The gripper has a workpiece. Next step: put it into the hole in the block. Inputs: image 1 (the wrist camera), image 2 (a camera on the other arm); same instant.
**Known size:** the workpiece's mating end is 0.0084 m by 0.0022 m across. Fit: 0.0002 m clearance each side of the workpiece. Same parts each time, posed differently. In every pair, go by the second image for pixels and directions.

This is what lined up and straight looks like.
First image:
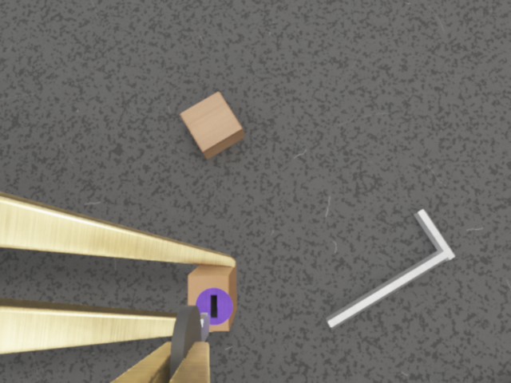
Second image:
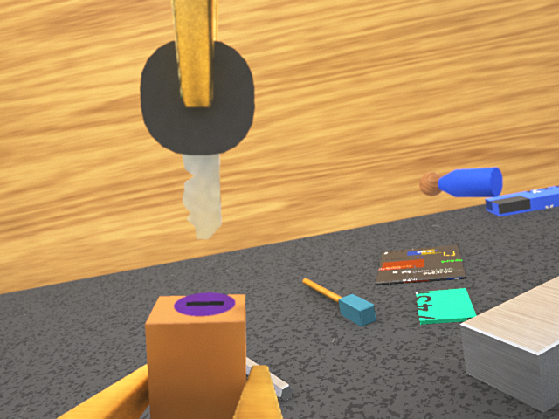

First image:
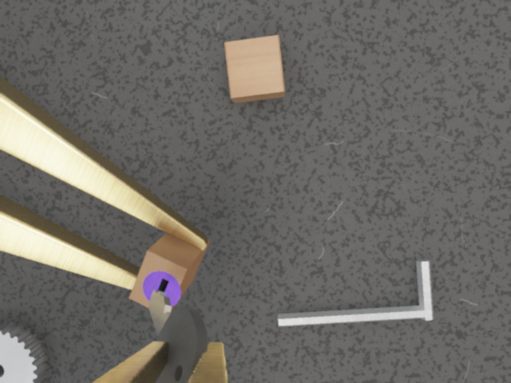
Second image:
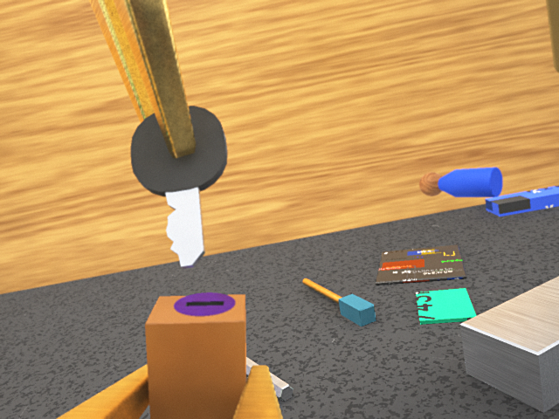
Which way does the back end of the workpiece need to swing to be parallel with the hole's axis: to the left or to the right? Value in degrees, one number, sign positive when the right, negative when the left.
2
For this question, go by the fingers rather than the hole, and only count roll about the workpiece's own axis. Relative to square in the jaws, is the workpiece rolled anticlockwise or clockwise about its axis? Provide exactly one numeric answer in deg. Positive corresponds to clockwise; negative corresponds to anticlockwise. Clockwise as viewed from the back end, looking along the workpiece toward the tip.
32
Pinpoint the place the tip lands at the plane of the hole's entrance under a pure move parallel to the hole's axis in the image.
(188, 303)
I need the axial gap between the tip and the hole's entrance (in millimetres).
9.1 mm

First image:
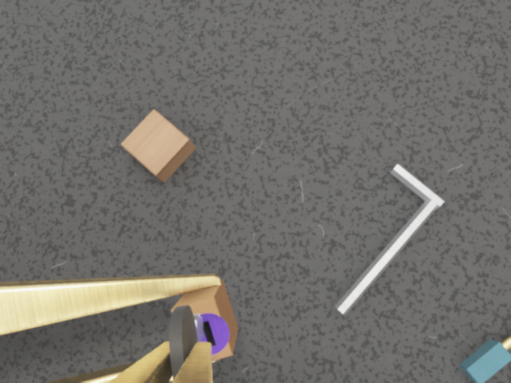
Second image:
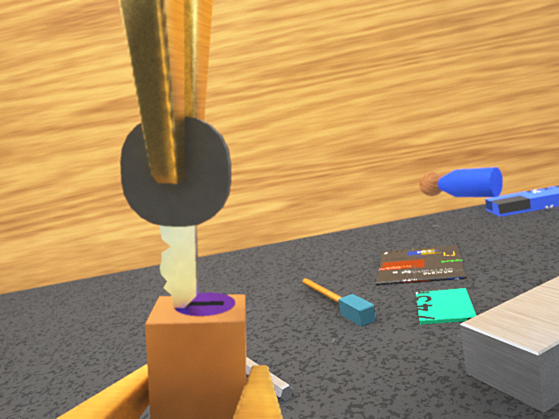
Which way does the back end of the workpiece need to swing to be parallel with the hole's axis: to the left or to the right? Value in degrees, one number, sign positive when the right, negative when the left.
0
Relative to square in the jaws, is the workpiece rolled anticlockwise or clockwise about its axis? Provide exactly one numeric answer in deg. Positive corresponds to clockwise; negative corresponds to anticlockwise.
-8
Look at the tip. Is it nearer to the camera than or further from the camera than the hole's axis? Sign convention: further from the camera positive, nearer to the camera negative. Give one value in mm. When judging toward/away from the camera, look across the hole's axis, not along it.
-0.8
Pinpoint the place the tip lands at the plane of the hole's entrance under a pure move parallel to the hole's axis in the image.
(180, 306)
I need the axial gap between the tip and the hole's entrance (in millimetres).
0.2 mm

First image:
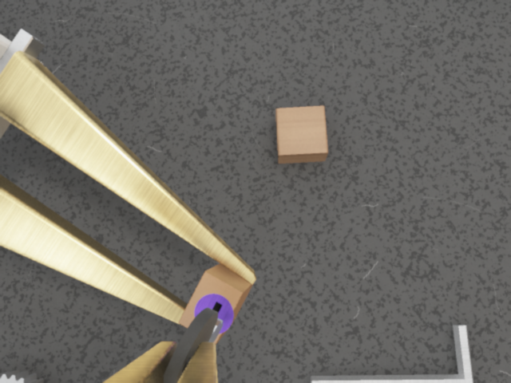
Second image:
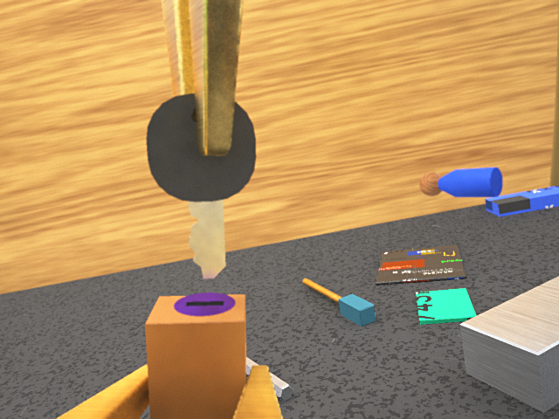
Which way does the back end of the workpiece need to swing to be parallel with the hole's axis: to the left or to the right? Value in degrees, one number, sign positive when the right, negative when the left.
1
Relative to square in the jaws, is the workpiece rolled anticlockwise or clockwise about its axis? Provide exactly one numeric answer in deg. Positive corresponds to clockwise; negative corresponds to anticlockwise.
25
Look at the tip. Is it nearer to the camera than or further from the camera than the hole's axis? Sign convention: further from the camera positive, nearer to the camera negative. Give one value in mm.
4.1
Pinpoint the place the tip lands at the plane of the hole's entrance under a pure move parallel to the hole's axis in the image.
(209, 297)
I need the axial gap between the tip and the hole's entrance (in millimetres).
5.2 mm

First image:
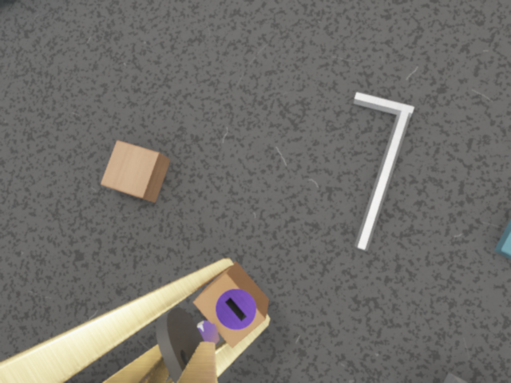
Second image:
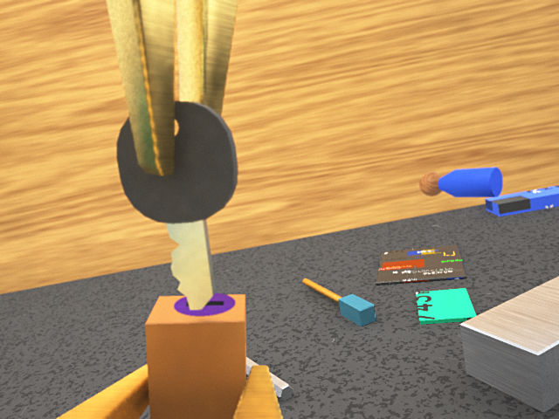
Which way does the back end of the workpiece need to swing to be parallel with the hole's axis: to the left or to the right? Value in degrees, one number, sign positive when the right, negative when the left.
6
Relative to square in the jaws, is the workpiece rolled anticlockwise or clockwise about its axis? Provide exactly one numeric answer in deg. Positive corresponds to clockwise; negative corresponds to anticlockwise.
-27
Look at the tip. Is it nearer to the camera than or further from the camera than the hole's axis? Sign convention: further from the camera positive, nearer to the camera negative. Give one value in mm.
-9.3
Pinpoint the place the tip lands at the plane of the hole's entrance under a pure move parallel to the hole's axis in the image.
(197, 320)
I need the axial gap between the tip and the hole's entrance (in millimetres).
3.0 mm
